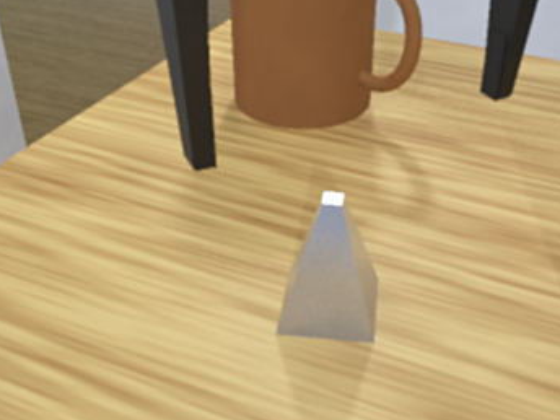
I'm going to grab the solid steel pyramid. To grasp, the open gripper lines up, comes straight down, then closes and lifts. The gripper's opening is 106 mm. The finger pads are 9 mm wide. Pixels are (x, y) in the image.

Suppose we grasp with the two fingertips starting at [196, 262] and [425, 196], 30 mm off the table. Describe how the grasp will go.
It slips out as the fingers close.
